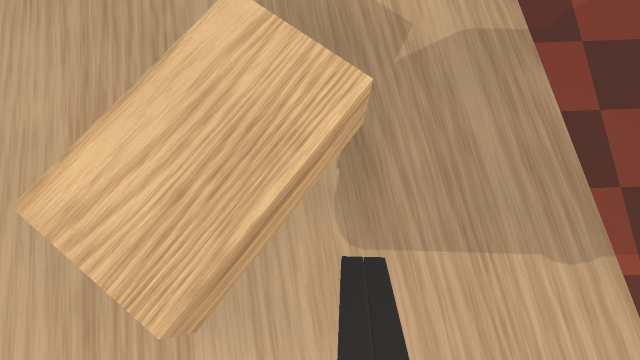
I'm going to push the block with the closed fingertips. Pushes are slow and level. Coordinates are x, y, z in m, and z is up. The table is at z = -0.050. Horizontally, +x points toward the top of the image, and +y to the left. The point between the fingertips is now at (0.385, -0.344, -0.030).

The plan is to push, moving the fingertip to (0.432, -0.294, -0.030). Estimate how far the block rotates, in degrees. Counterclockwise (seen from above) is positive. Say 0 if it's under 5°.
13

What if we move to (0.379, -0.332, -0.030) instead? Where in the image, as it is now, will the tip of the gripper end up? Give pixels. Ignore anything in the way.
(326, 290)

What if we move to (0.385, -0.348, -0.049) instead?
(368, 274)

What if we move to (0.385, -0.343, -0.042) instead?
(355, 272)
